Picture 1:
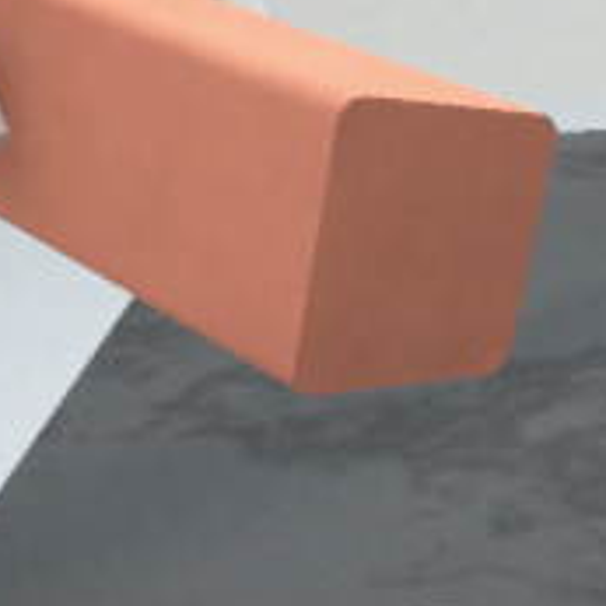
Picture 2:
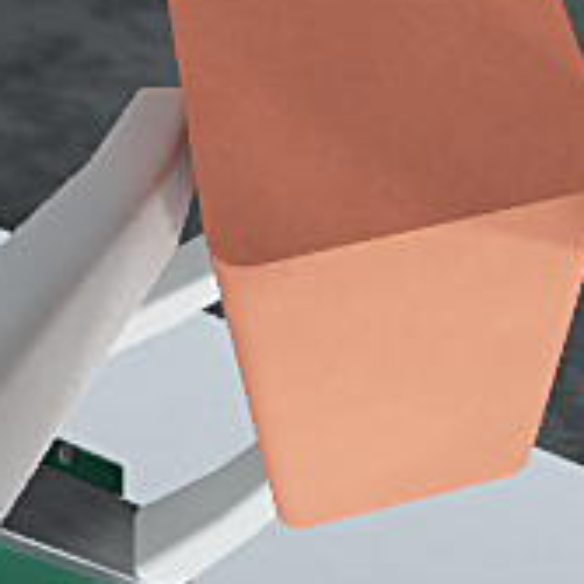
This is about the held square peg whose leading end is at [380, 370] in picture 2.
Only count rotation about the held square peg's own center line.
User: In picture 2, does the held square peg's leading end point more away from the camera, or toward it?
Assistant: away
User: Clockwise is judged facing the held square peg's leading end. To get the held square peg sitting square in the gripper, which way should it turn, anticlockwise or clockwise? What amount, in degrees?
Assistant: 13° anticlockwise
